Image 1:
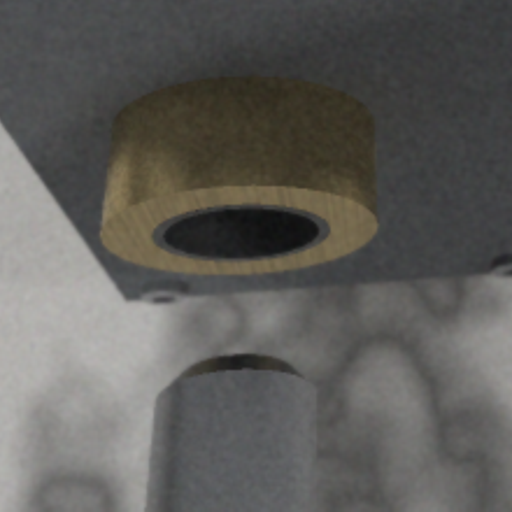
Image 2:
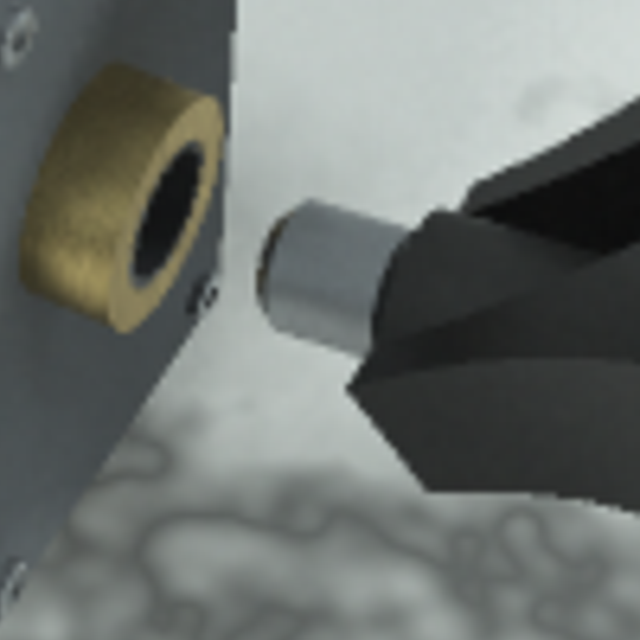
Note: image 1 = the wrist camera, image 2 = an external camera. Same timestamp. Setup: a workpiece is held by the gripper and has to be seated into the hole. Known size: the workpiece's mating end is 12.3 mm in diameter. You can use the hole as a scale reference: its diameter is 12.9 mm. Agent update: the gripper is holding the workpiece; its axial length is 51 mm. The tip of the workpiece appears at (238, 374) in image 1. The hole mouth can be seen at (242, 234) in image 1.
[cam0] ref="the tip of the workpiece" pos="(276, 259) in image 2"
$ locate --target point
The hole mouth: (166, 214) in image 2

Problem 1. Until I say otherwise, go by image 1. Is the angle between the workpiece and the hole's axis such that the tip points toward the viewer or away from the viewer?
Away
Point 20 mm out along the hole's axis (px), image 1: (233, 499)
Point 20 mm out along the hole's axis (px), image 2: (364, 296)
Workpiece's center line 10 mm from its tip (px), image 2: (377, 290)
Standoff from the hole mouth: 11.2 mm
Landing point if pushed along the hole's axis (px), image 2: (166, 214)
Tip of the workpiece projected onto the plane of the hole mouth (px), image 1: (243, 234)
